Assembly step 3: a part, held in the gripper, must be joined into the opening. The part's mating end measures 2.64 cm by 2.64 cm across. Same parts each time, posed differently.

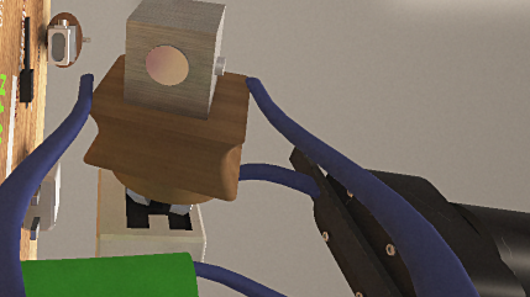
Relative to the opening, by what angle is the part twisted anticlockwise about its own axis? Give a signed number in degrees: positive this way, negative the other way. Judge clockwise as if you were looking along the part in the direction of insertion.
-19
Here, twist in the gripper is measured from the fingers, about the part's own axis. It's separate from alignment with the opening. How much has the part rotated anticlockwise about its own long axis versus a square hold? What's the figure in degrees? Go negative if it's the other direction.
-19
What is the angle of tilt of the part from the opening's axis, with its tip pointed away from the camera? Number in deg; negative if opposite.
-2
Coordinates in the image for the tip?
[164, 191]
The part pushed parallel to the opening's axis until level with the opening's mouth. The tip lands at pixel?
[160, 221]

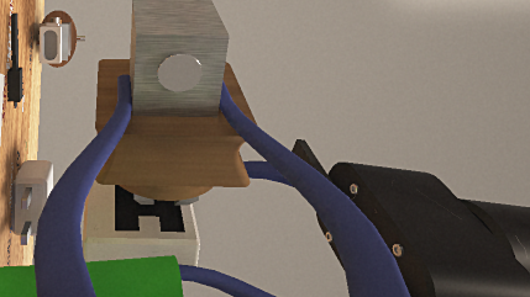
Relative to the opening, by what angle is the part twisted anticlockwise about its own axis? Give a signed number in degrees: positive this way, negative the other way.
0
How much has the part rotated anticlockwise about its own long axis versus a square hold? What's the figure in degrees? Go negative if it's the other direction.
0
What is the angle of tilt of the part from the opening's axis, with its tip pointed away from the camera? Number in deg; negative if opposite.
2
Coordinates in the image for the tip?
[161, 186]
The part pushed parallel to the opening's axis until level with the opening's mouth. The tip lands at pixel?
[160, 199]

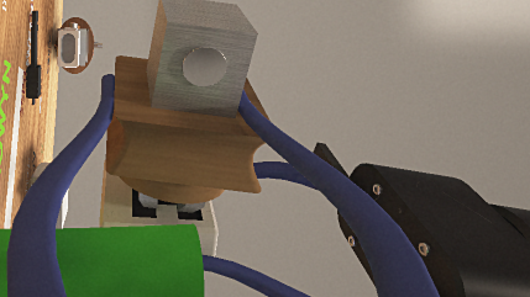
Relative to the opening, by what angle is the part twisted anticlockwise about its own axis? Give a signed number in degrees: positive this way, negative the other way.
1
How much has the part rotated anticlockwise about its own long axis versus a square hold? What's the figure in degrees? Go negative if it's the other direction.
-1
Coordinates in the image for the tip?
[165, 191]
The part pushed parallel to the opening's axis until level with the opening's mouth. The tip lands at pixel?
[165, 198]

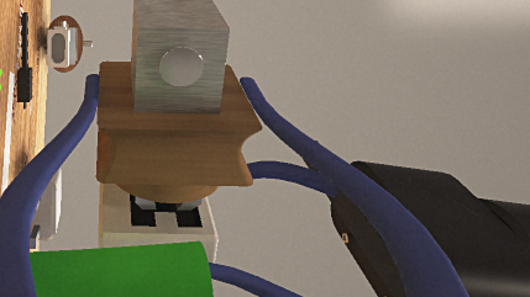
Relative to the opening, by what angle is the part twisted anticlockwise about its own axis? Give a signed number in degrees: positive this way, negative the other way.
0
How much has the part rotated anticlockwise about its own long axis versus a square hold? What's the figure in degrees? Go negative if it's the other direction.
0
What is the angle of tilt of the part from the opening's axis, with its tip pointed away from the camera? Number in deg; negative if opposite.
0
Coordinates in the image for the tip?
[163, 191]
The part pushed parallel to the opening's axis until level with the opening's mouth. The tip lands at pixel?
[163, 199]

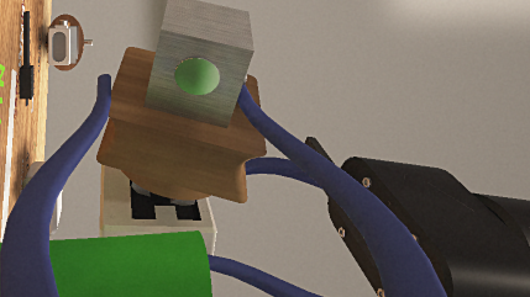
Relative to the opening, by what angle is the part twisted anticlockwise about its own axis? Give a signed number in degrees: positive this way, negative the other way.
-12
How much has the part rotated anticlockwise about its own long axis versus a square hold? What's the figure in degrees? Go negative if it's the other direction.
-12
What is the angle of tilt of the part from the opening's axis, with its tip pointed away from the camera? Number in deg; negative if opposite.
6
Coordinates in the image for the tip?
[162, 181]
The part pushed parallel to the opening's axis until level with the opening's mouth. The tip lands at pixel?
[162, 189]

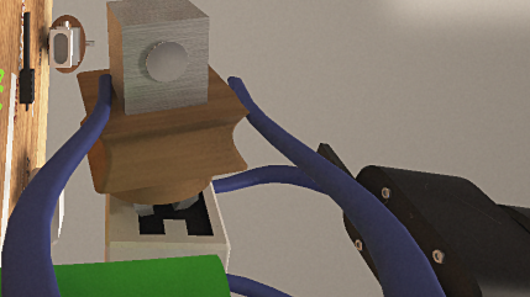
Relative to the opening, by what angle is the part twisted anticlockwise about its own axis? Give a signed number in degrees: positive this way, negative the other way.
11
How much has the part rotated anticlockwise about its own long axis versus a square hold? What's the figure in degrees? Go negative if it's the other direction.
11
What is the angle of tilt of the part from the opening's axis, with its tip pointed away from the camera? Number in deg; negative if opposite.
-2
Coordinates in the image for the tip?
[157, 195]
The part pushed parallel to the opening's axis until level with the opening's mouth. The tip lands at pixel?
[157, 198]
